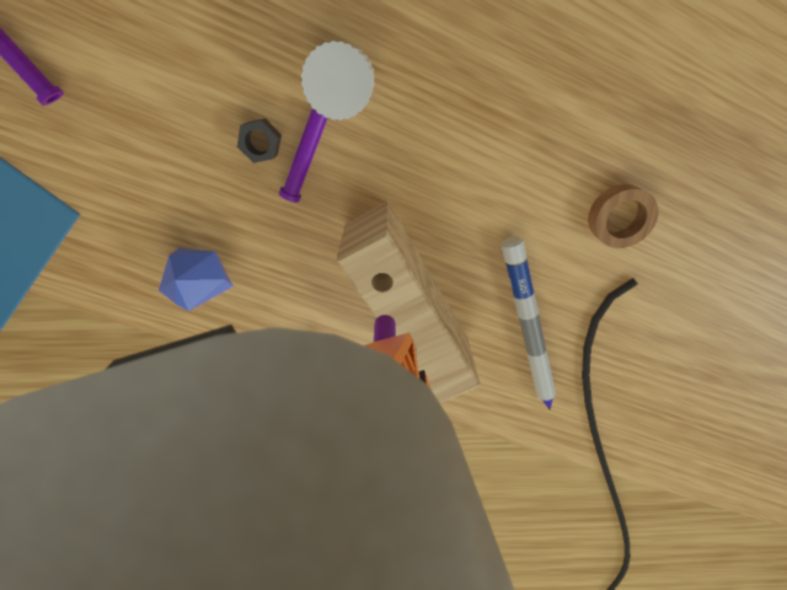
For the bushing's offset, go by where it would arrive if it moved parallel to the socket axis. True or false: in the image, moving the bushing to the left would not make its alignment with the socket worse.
True
